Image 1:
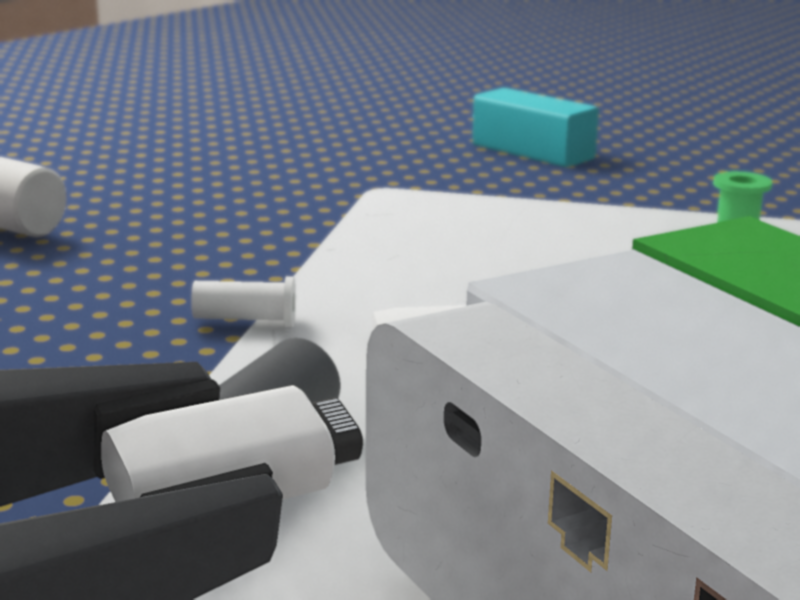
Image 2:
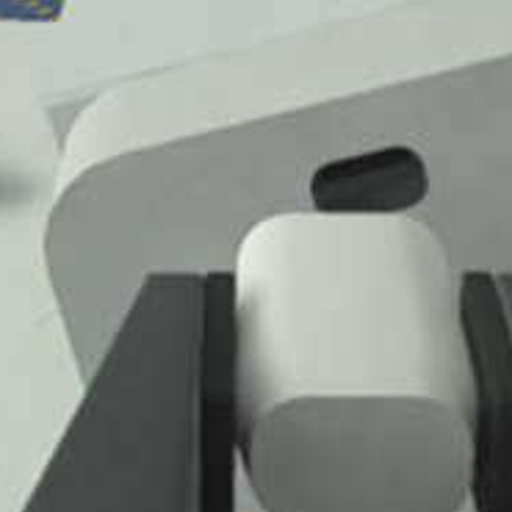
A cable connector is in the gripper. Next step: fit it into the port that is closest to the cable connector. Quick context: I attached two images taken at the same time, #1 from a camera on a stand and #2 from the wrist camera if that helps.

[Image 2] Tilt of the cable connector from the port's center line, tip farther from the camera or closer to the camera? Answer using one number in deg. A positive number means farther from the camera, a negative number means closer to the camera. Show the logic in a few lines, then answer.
If it were straight, the cable connector would be seen about 25° from end-on
It's seen about 23° from end-on
Its rear end leans 25 - 23 = 2° closer to the camera, so its tip points farther from the camera
Answer: 2

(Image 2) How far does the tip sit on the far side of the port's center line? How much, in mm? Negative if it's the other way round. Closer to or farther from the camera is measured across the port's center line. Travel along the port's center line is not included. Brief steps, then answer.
Image 2: tip at (337, 245), port at (369, 185)
Image 1: tip at (347, 428), port at (462, 429)
Let g be the gap along the axis, d the offset away from image 2's camera, and s the offset to the right in image 2
s ≈ -3.6 mm
In image 2 it looks 4.5 mm out along the axis: 0.39 g + 0.92 d + 0.02 s = 4.5
In image 1 it looks 16.7 mm out along the axis: 0.88 g + 0.3 d - 0.38 s = 16.7
Solving: g = 18.4 mm, d = -2.8 mm
Answer: -2.8

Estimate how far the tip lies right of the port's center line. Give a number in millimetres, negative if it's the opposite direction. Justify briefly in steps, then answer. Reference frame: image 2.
Tip at (337, 245), port at (369, 185)
Gap along the axis ≈ 18.5 mm
Pushed straight in, it lands at (327, 162)
Its miss has a component of 37.8 px left
Scale that way ≈ 10.6 px/mm
Offset = 37.8 / 10.6 = 3.6 mm
Answer: -3.6

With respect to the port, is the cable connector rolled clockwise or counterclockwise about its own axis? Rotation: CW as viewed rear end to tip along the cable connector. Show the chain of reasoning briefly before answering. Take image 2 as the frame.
Across its tip, its midline runs from (274, 244) to (400, 245)
Matched to the port, that would run from (276, 260) to (398, 229)
So it's rolled about 15° clockwise
Answer: clockwise

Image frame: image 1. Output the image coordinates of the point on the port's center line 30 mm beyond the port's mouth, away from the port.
(287, 474)

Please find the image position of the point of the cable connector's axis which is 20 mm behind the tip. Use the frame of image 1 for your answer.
(223, 455)

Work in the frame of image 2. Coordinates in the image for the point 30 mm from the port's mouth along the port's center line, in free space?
(394, 334)

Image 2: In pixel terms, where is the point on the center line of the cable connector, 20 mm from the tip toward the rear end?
(349, 353)

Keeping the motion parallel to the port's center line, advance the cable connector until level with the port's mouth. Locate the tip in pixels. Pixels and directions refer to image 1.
(451, 402)
